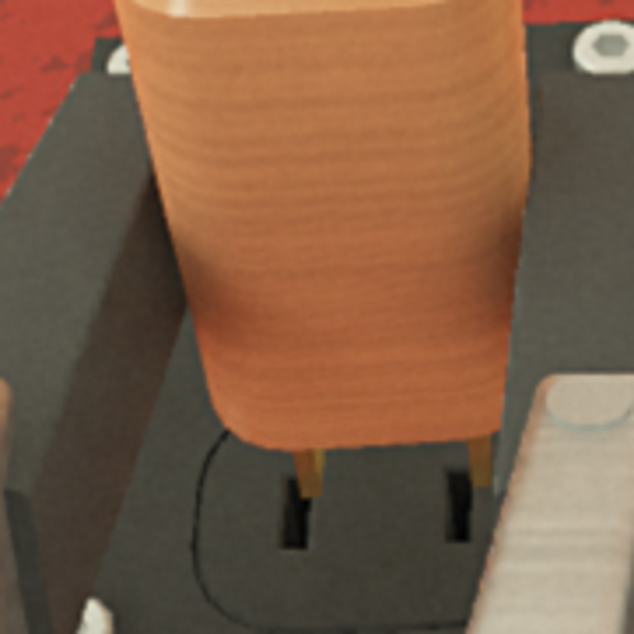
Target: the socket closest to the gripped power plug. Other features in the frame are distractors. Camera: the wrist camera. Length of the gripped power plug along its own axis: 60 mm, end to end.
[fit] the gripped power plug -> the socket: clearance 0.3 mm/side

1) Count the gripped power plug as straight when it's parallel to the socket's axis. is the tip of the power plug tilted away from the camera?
yes
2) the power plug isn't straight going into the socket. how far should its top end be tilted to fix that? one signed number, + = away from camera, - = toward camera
+2°
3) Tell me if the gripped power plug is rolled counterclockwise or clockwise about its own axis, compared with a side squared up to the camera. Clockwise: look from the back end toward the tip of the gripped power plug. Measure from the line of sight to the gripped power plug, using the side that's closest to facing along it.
clockwise
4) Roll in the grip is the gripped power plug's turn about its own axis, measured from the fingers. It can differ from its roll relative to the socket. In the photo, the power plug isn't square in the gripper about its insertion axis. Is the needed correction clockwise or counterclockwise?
Clockwise
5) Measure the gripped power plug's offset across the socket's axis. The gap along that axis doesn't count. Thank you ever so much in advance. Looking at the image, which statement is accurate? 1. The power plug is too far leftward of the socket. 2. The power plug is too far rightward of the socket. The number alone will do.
2
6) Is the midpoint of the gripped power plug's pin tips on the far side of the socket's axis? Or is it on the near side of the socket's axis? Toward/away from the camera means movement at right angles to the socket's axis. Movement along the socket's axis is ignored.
near side
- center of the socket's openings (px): (377, 506)
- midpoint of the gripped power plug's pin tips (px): (398, 459)
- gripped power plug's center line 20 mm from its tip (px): (373, 297)
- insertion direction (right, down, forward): [0.00, 0.67, 0.74]
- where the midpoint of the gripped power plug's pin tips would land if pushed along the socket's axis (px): (407, 524)
